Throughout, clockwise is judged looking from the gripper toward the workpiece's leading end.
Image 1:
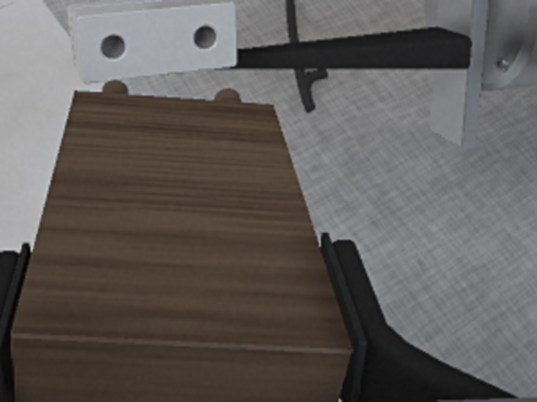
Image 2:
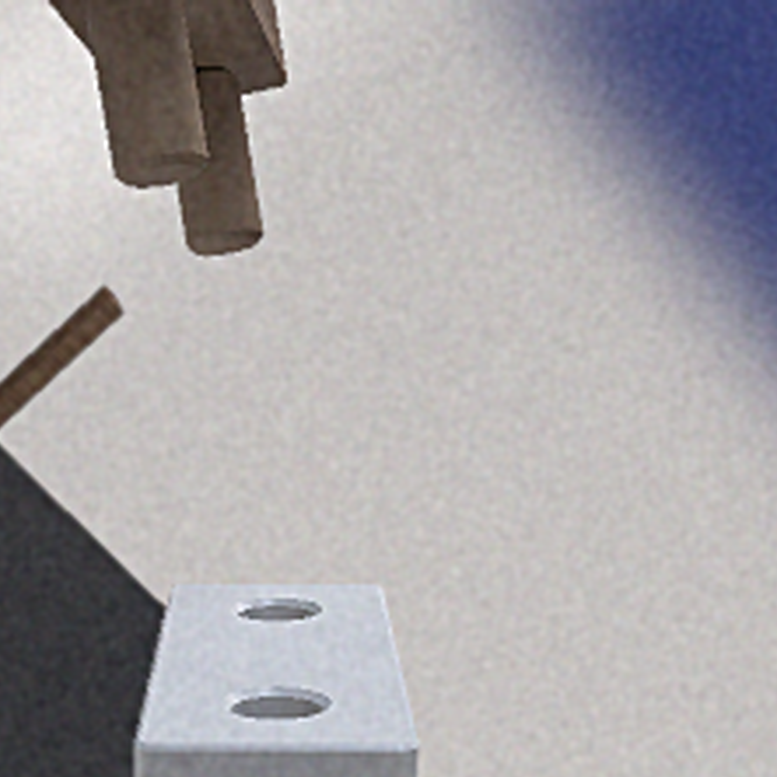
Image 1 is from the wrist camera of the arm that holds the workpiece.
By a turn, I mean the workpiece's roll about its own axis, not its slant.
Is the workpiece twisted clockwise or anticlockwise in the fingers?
clockwise
